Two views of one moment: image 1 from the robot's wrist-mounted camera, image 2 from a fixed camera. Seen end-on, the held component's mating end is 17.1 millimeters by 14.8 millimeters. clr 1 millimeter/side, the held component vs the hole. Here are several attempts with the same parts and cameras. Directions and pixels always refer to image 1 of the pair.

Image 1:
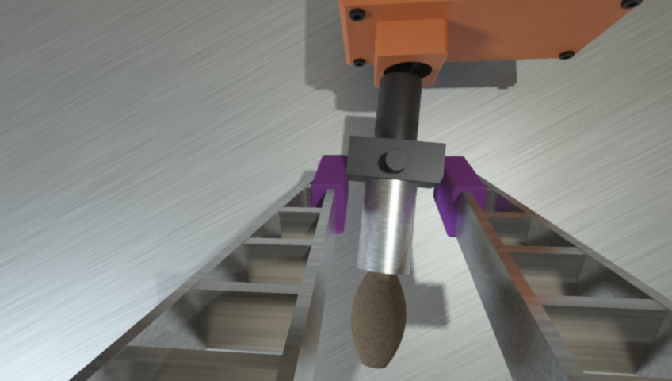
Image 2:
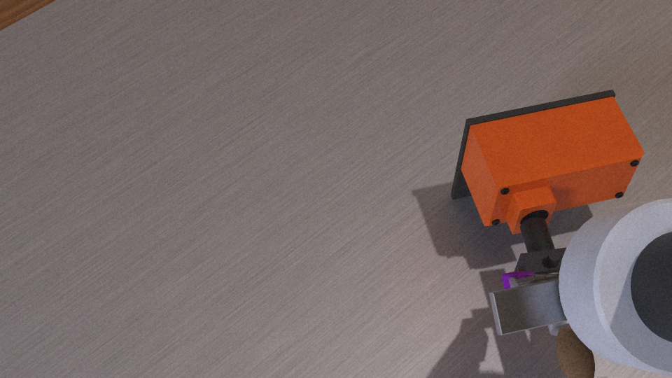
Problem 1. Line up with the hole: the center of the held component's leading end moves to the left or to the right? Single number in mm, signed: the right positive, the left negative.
2.3

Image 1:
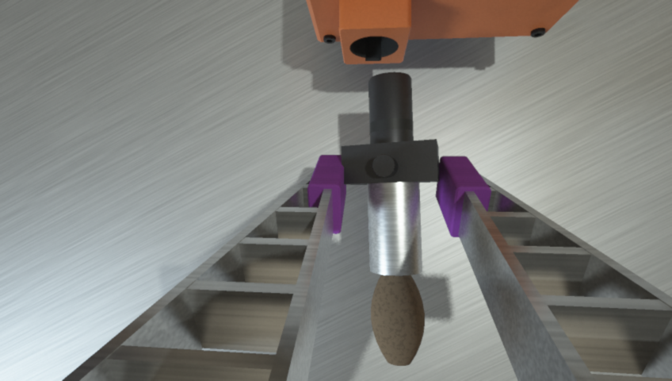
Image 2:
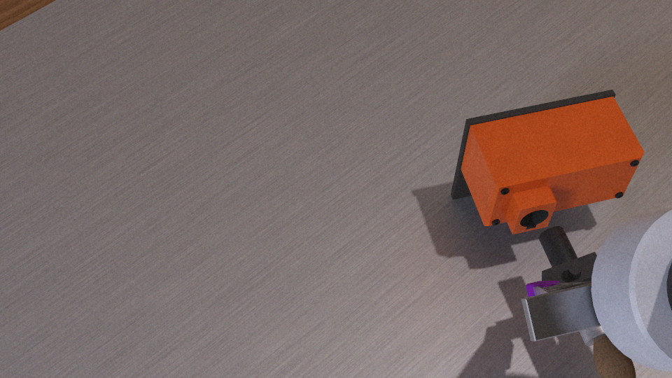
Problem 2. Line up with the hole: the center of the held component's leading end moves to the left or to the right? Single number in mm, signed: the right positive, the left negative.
-5.4
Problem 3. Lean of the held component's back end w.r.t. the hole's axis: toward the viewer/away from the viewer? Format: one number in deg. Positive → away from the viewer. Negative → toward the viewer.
3

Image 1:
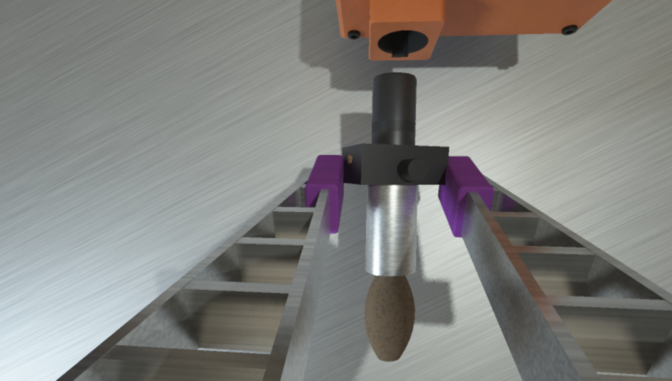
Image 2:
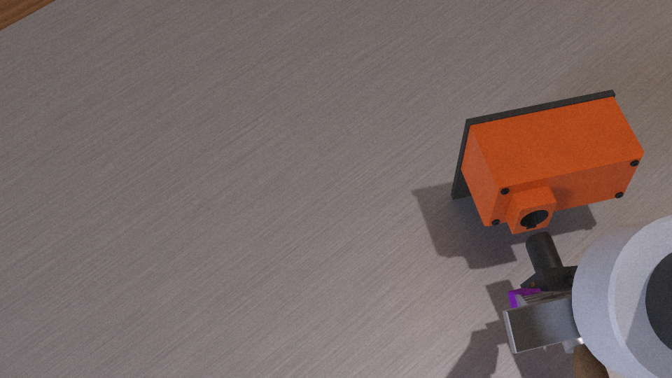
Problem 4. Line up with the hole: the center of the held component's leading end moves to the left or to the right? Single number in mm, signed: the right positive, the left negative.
2.6
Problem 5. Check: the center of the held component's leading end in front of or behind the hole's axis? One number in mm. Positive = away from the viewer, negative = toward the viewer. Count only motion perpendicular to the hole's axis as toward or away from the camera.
1.2
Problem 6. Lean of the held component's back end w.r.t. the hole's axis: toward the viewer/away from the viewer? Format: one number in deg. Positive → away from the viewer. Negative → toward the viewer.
6

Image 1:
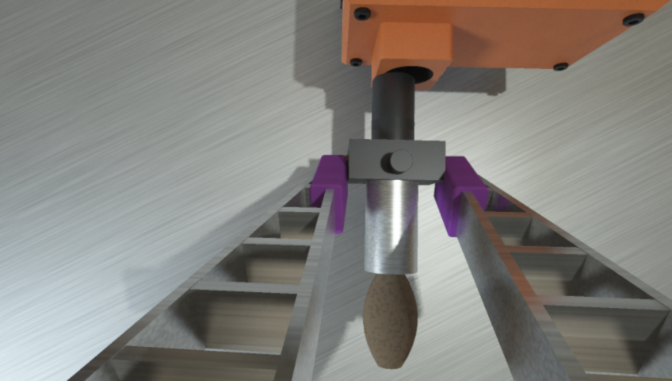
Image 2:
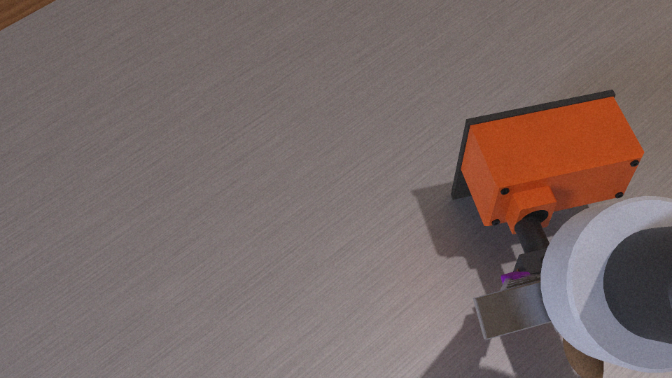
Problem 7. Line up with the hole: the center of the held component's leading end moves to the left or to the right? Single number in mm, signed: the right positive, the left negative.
4.9
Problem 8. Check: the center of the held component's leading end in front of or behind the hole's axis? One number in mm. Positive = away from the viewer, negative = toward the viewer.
2.5
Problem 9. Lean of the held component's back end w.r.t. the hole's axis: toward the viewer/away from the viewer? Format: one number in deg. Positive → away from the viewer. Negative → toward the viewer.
0
